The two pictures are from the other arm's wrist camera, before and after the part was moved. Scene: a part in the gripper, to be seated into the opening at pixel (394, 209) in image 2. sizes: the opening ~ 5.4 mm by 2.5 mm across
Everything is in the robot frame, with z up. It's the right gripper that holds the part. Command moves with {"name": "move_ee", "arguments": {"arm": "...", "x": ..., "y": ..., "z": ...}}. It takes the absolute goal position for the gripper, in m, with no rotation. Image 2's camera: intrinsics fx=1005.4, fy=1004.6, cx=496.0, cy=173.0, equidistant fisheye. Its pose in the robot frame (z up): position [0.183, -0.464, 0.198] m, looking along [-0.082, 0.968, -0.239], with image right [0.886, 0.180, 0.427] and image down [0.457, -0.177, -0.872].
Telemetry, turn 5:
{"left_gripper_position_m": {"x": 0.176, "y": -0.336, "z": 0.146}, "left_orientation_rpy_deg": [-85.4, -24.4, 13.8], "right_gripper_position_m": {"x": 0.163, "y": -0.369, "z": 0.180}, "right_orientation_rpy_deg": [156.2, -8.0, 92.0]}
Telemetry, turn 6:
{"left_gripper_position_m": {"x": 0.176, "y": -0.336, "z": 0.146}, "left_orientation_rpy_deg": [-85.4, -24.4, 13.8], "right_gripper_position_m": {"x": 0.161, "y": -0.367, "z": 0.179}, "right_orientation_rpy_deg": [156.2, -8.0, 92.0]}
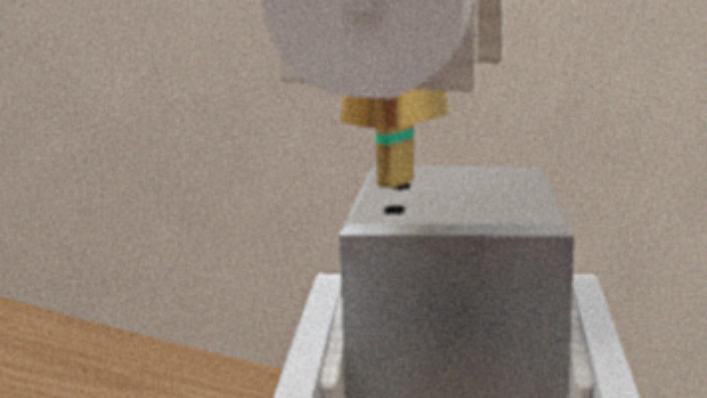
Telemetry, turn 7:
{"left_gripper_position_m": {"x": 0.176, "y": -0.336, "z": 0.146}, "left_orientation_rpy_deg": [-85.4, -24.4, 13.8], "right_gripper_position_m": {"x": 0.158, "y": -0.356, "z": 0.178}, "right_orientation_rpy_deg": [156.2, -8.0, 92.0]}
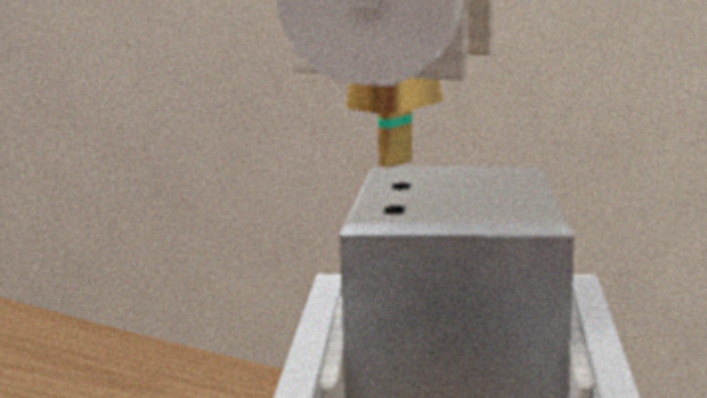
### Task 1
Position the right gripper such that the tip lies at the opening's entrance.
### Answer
{"name": "move_ee", "arguments": {"arm": "right", "x": 0.160, "y": -0.356, "z": 0.173}}
